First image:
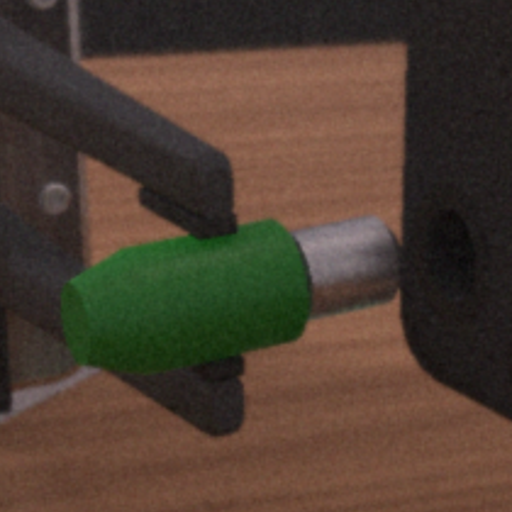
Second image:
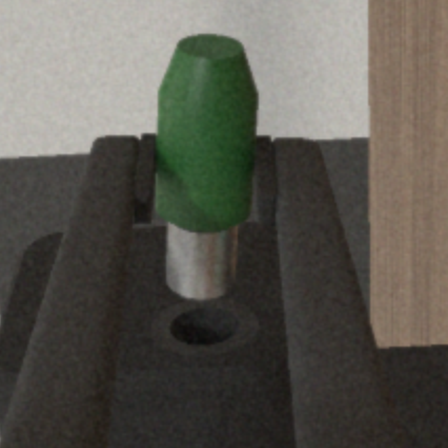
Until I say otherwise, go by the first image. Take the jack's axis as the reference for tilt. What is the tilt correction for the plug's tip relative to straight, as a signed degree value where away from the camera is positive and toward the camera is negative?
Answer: +4°

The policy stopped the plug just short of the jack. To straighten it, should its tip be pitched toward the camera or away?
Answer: Its tip should be pitched away from the camera.

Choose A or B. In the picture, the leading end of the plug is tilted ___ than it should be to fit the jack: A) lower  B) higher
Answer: B

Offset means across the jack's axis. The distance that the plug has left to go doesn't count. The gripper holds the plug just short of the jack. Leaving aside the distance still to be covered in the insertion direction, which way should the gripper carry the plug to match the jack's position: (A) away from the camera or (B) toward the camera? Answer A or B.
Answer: B

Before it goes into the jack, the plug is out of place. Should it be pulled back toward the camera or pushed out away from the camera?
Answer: Pulled back

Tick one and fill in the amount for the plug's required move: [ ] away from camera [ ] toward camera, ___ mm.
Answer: Toward camera, 1.3 mm
